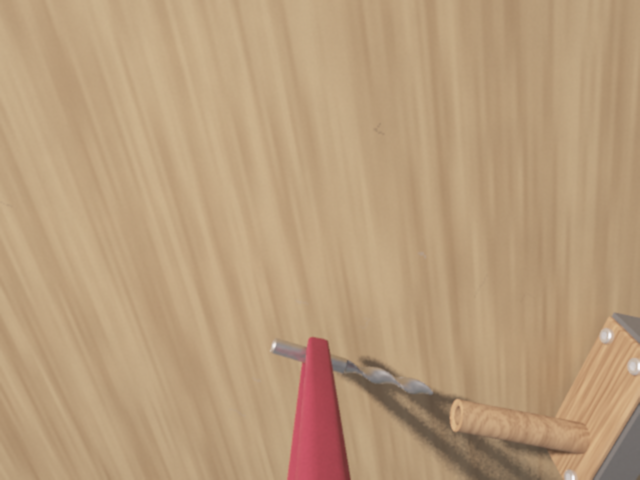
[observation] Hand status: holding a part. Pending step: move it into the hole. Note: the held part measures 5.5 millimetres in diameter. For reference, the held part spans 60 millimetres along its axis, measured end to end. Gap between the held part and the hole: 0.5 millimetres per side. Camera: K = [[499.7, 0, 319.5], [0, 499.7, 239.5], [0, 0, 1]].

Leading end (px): (429, 391)
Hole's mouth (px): (456, 415)
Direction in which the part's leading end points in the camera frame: [0.94, 0.31, 0.15]
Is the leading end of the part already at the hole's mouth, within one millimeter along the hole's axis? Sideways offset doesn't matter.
No
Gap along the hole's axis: 12 mm
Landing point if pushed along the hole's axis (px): (460, 396)
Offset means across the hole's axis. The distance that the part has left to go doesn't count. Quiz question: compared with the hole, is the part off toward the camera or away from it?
Toward it
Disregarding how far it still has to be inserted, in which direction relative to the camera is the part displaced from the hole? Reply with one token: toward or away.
toward
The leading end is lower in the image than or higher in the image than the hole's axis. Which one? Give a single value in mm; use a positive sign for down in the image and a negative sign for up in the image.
-7
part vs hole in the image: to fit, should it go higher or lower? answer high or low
low
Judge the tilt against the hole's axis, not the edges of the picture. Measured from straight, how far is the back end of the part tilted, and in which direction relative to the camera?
5°, toward the camera
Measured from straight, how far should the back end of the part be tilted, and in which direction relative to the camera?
5°, away from the camera
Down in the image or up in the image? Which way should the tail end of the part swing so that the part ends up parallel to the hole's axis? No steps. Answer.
Down
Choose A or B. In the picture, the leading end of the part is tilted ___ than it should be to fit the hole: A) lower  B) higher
A
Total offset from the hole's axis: 7 mm
